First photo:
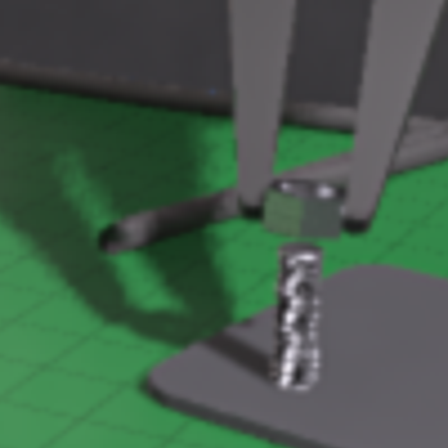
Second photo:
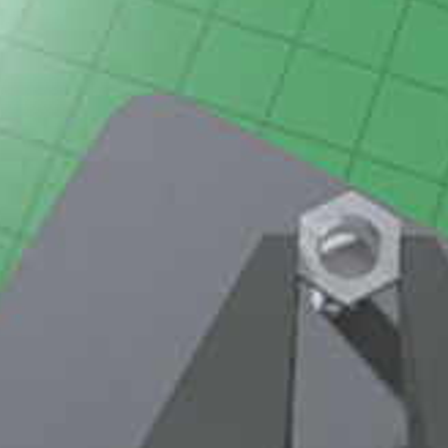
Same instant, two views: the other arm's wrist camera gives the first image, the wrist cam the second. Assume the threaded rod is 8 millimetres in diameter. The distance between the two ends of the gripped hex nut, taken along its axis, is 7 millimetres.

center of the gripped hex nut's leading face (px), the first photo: (302,230)
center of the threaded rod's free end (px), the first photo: (301,248)
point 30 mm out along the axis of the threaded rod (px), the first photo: (313,65)
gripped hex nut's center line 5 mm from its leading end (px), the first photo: (306,200)
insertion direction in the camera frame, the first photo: [-0.04, 0.86, 0.50]
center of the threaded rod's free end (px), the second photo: (346,260)
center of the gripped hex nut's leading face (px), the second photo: (348,255)
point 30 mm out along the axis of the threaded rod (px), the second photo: (366,198)
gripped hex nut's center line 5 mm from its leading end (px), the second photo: (349,249)
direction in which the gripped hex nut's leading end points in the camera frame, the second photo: [-0.01, 0.17, 0.99]
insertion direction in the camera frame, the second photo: [-0.06, 0.24, 0.97]
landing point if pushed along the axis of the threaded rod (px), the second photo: (346,260)
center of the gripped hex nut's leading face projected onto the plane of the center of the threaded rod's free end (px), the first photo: (301,248)
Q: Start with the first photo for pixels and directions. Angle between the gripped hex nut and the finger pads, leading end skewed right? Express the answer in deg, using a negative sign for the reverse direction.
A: 0
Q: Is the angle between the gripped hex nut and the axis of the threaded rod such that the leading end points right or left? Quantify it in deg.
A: left, 3 degrees
